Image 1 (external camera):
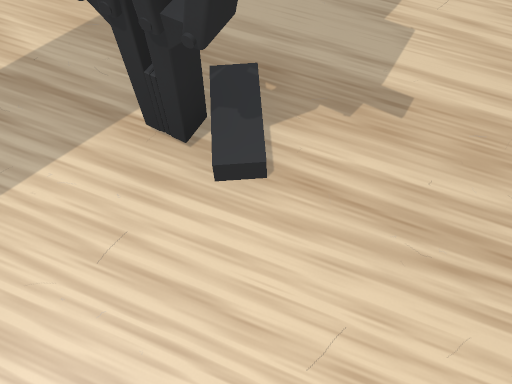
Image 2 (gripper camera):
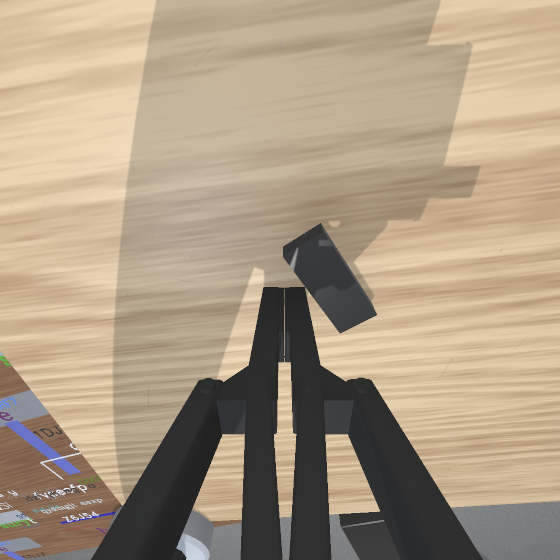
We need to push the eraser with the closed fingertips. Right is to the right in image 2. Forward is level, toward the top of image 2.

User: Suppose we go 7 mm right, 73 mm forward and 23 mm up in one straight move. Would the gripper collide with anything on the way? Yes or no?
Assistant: Yes
